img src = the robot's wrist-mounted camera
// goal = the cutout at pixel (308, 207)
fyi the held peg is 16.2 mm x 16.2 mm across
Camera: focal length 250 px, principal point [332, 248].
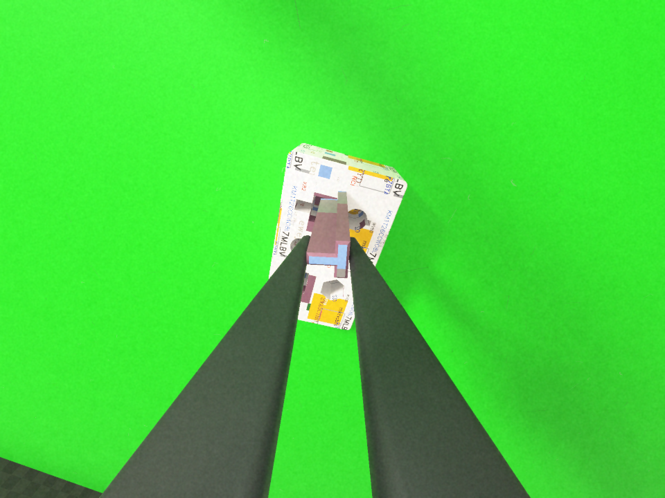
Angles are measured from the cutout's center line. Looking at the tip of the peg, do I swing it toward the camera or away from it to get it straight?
Toward
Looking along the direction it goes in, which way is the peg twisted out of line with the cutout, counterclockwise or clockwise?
It's twisted 12° counterclockwise out of line.
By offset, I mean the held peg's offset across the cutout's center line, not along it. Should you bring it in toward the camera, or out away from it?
Out away from it
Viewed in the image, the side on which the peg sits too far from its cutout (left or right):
Right
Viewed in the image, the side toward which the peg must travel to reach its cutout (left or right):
Left
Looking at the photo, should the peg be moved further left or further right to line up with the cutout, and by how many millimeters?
Further left, 14.6 mm
